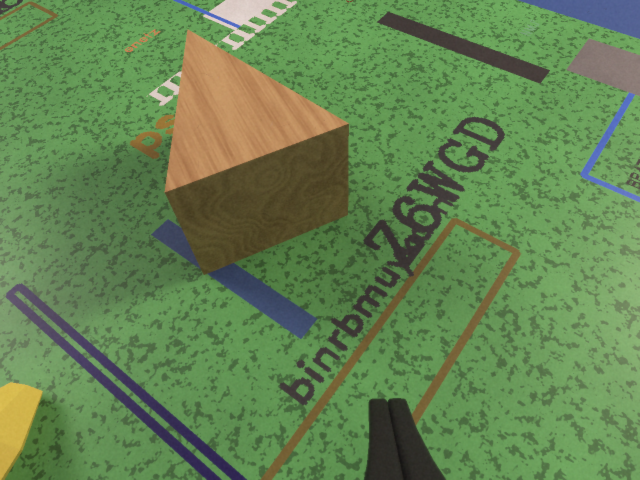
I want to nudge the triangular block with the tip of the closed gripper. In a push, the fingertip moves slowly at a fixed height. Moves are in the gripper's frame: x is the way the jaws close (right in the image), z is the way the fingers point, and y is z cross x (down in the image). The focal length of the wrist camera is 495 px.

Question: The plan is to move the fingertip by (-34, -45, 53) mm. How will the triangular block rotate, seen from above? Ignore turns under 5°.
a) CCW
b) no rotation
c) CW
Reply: b
